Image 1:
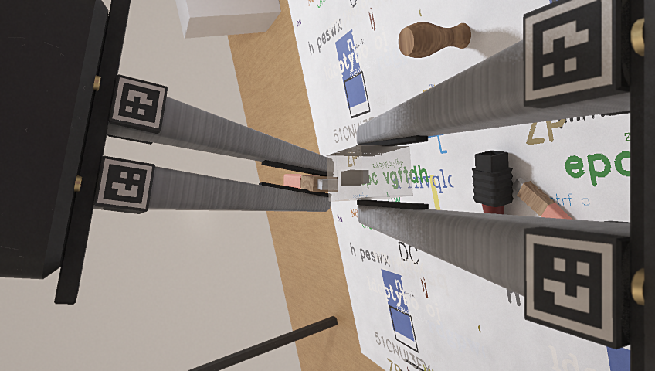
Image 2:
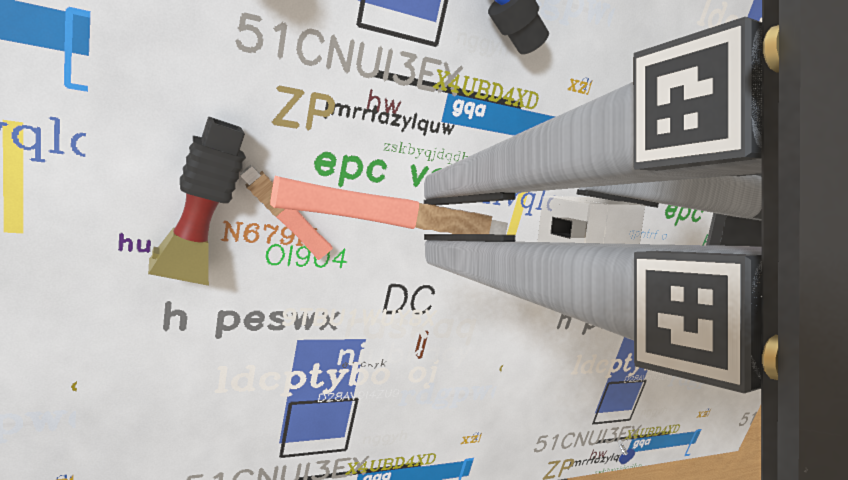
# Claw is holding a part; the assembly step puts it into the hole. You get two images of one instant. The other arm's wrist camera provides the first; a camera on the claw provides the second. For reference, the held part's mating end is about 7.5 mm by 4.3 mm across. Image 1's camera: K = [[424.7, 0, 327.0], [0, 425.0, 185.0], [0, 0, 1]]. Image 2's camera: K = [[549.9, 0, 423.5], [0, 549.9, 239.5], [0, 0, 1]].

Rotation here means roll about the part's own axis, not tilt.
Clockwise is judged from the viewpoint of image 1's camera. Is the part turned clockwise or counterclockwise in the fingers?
Counterclockwise

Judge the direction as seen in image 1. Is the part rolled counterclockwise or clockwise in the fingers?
Counterclockwise
